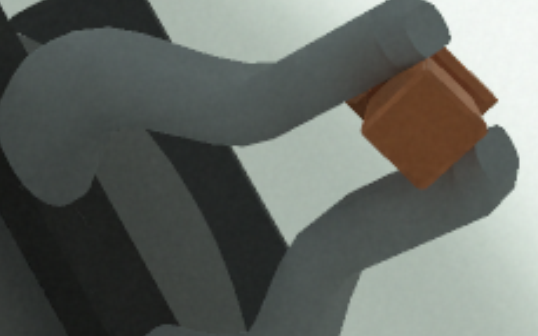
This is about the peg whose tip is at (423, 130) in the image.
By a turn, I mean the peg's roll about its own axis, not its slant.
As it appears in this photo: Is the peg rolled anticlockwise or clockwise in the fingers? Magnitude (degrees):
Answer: Anticlockwise, 16°
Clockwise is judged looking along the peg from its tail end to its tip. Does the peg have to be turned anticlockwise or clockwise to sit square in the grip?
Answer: Anticlockwise
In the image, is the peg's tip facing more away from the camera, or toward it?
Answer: Toward
